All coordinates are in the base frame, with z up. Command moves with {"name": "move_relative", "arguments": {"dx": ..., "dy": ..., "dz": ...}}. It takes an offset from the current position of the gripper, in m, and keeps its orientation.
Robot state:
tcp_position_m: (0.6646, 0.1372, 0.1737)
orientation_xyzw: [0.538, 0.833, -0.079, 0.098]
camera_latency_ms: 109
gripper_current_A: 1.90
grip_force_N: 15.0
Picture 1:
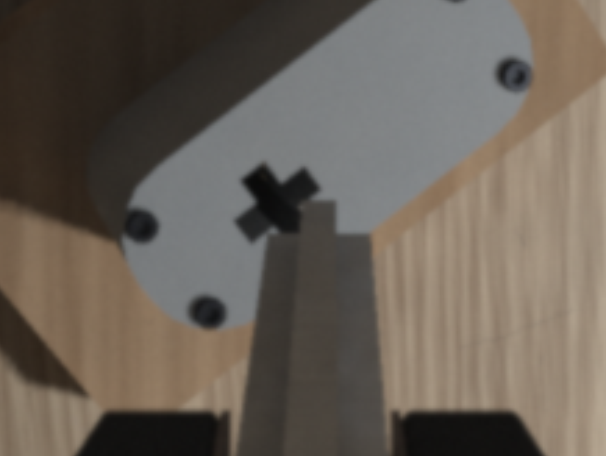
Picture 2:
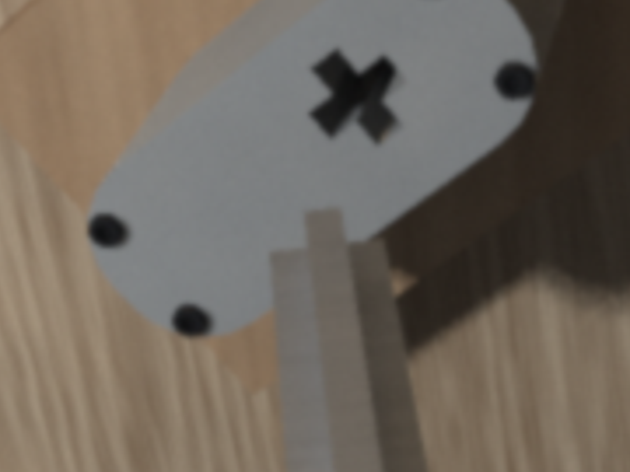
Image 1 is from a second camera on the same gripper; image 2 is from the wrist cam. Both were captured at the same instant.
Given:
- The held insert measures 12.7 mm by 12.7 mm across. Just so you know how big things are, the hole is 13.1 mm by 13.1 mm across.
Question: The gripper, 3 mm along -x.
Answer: {"name": "move_relative", "arguments": {"dx": -0.0030, "dy": 0.0000, "dz": 0.0000}}
